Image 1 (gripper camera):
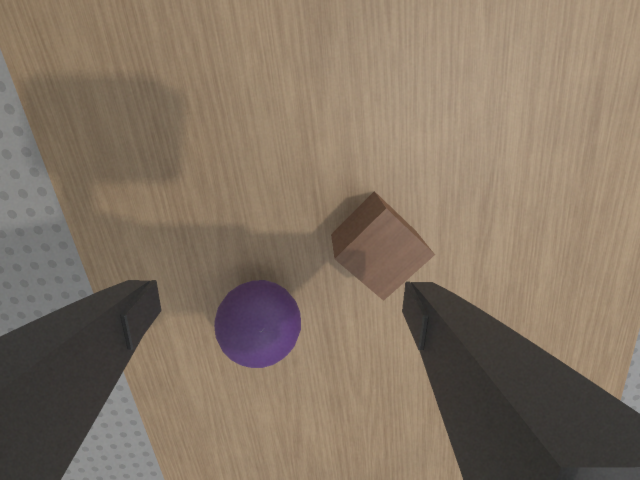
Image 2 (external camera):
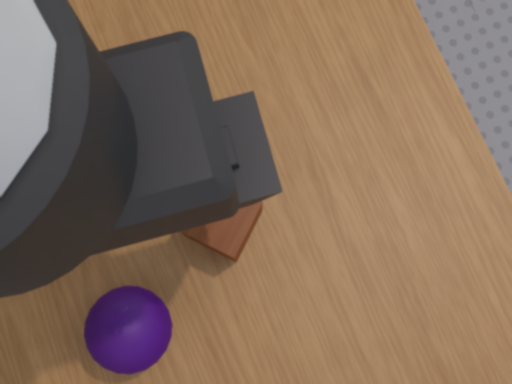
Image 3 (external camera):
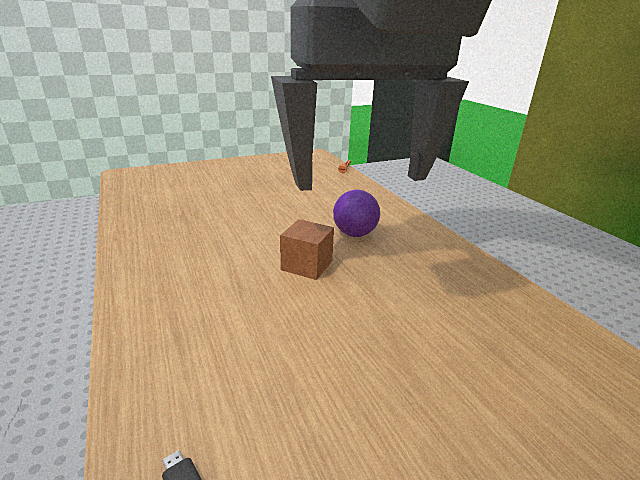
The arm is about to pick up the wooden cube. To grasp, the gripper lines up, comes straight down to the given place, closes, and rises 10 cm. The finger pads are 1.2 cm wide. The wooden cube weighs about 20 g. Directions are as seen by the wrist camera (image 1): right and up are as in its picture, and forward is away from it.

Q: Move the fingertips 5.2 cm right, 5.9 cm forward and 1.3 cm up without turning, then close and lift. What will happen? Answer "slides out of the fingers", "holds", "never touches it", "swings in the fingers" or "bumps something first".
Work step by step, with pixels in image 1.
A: Open fingertips: (312, 251) and (476, 252)
Their height above the table: 1.0 cm
Way in: clear.
The fingers overlap it by 2.2 cm from their tips.
Width at the pads: 4.3 cm
Once gripped, the pads press on it about 10° from head-on.
Weight: about 20 g
Center of mass: (378, 243), 0.7 cm horizontally from the middle of where it's gripped
The pads can hold that.
Answer: holds
